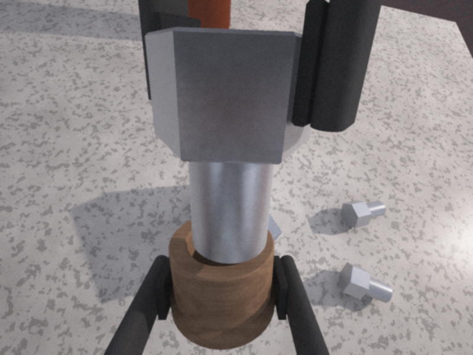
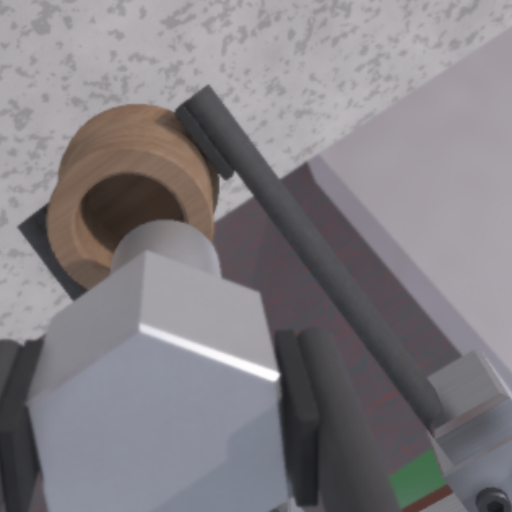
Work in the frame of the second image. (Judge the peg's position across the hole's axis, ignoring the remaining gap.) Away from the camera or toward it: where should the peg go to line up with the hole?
Toward it
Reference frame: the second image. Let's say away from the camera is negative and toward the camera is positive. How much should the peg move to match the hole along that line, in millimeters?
+3 mm
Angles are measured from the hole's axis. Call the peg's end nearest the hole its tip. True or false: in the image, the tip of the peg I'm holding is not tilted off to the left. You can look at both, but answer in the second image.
False
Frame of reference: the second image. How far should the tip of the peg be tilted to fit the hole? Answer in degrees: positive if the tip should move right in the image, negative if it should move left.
+2°
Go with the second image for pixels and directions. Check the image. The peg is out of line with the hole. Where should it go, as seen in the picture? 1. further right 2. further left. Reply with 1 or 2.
2
